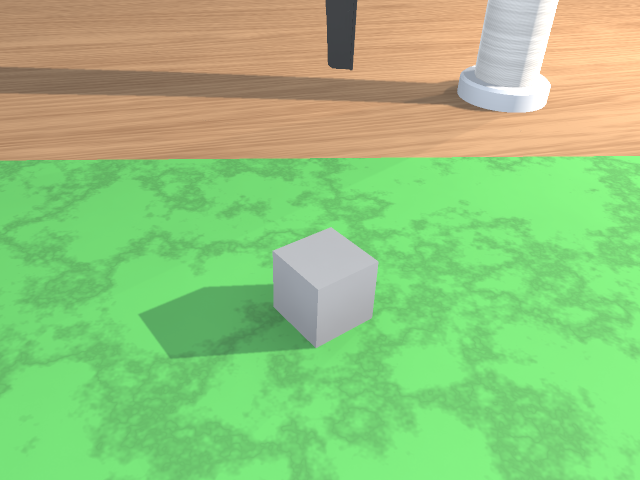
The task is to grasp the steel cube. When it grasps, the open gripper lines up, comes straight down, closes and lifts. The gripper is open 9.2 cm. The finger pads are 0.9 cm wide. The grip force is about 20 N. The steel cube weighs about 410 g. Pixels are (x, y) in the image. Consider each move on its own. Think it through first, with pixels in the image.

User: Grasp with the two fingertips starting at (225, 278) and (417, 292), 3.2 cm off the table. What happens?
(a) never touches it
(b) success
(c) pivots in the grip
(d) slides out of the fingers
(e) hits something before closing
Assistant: Way in: clear.
The fingers overlap it by 0.6 cm from their tips.
They meet a corner or a slope.
That's too steep for friction to hold.
Answer: d

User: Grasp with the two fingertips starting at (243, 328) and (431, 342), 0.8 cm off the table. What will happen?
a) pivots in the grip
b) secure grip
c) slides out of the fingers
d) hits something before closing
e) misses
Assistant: Way in: clear.
The fingers overlap it by 2.9 cm from their tips.
They meet a corner or a slope.
That's too steep for friction to hold.
Answer: c

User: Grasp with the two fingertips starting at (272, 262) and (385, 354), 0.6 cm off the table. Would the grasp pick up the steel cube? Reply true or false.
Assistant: Way in: clear.
The fingers overlap it by 3.2 cm from their tips.
Width at the pads: 3.7 cm
Once gripped, the pads press on it head-on.
Weight: about 410 g
Center of mass: (323, 285), 0.1 cm horizontally from the middle of where it's gripped
The pads can hold that.
Answer: true

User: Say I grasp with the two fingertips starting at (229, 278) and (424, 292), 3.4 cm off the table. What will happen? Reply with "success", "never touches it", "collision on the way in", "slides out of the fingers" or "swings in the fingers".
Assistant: Way in: clear.
The fingers overlap it by 0.3 cm from their tips.
They meet a corner or a slope.
That's too steep for friction to hold.
Answer: slides out of the fingers

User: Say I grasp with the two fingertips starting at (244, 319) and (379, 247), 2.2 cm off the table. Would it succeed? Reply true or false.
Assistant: Way in: clear.
The fingers overlap it by 1.6 cm from their tips.
Width at the pads: 3.7 cm
Once gripped, the pads press on it head-on.
Weight: about 410 g
Center of mass: (323, 285), 0.3 cm horizontally from the middle of where it's gripped
The pads can hold that.
Answer: true

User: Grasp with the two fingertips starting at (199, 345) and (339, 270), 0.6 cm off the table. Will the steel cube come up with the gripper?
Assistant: Way in: clear.
The fingers overlap it by 3.1 cm from their tips.
Width at the pads: 3.7 cm
Once gripped, the pads press on it about 5° from head-on.
Weight: about 410 g
Center of mass: (323, 285), 1.7 cm horizontally from the middle of where it's gripped
The pads can hold that.
Answer: Yes.
